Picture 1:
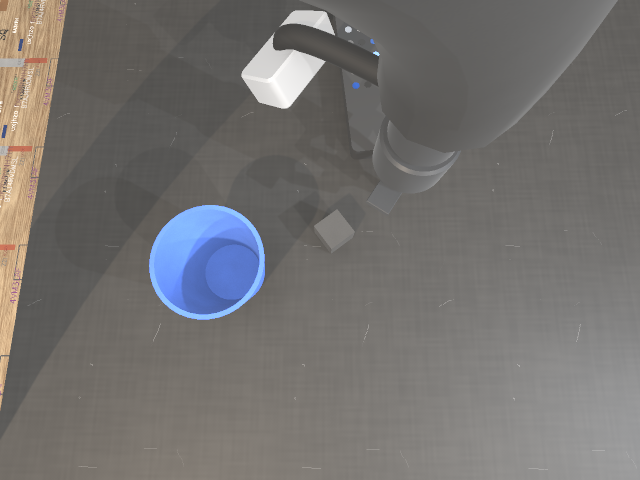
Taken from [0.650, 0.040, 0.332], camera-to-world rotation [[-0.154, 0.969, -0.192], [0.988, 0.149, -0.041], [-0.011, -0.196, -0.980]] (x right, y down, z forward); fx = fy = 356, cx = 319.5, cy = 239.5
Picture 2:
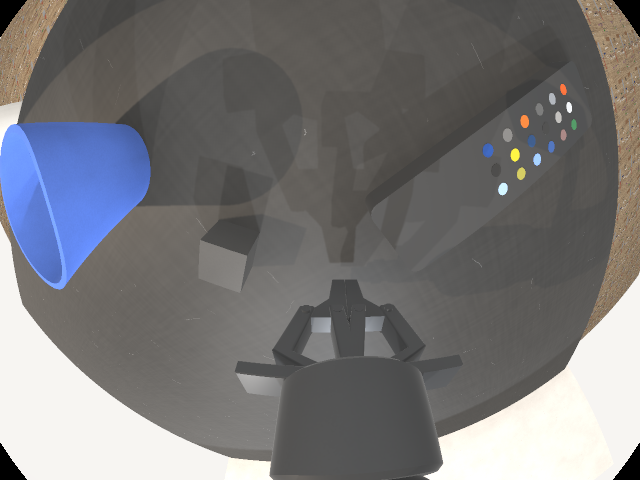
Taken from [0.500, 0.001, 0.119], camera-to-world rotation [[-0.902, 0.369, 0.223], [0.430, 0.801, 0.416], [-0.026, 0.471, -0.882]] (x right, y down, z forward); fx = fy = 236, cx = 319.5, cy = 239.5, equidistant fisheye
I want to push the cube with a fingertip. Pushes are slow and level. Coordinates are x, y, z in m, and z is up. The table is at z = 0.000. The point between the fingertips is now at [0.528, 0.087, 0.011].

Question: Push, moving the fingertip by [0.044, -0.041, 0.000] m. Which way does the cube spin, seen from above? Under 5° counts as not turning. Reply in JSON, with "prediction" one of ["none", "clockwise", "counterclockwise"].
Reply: {"prediction": "none"}
